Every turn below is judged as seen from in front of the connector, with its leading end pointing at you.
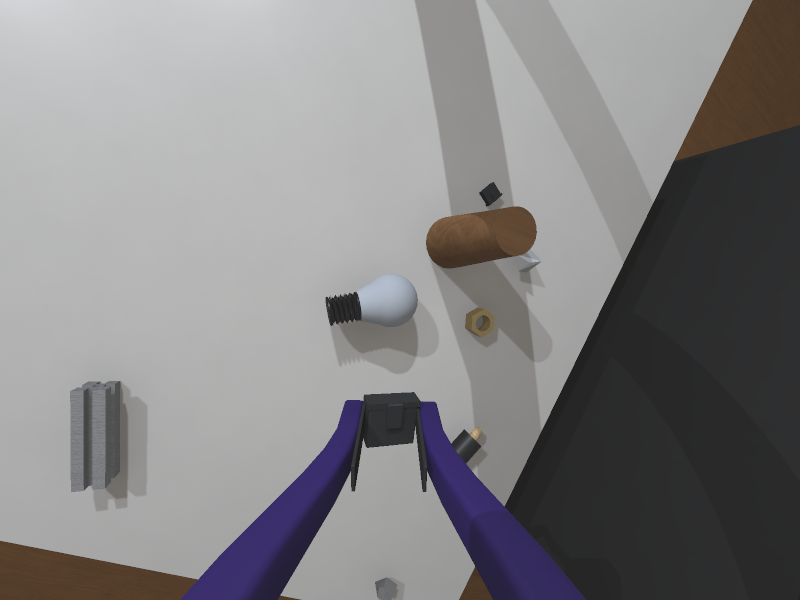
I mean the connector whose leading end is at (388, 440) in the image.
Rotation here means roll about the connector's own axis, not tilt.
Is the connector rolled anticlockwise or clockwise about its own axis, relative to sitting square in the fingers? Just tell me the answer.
clockwise
